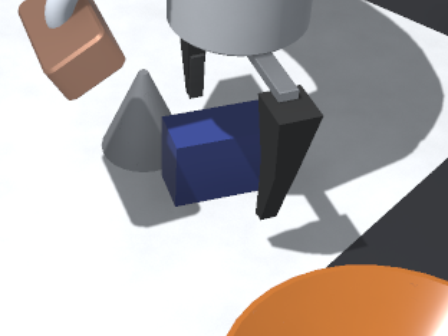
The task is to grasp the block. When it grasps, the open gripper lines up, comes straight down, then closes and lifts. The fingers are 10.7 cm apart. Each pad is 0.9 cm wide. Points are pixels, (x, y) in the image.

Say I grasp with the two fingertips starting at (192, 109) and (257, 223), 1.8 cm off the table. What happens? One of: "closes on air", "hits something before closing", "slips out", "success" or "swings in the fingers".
success
